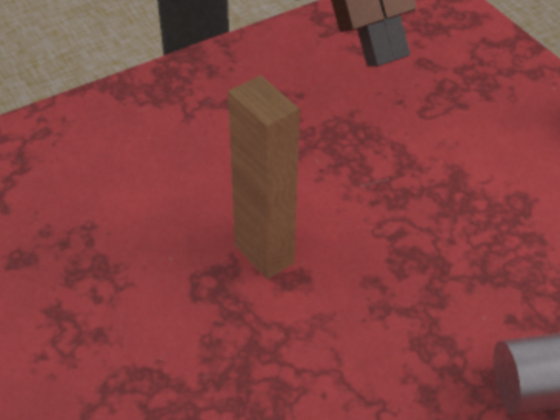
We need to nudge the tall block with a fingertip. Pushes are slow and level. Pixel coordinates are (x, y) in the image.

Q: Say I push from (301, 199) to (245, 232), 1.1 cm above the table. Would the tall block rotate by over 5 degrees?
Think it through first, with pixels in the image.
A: In the image, it goes mostly left.
The center of mass is at (264, 184). Projected to the push's height, it's at (264, 241).
The push's line passes above the center of mass.
Pushing left, above the center of mass, turns it counterclockwise.
Answer: Yes.
